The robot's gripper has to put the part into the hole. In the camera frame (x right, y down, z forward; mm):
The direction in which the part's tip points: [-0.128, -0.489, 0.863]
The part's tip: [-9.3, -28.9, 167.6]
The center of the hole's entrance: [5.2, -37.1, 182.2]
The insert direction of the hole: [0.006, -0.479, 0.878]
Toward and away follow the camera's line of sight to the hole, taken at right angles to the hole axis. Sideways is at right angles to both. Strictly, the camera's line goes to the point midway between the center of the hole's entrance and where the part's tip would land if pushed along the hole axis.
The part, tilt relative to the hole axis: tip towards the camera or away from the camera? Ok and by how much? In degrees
0°
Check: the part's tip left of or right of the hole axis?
left
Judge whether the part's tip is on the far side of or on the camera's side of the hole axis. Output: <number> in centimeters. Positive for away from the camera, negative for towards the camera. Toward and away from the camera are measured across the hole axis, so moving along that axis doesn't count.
0.10
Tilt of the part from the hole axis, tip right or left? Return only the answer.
left
